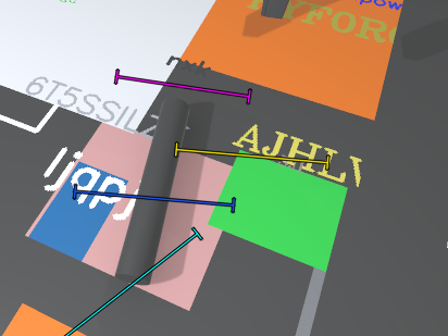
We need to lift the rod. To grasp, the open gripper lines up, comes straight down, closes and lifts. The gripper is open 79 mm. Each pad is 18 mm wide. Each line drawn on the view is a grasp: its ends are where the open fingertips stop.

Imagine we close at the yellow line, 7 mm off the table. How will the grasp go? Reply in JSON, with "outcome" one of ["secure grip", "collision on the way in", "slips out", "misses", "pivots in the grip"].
{"outcome": "collision on the way in"}
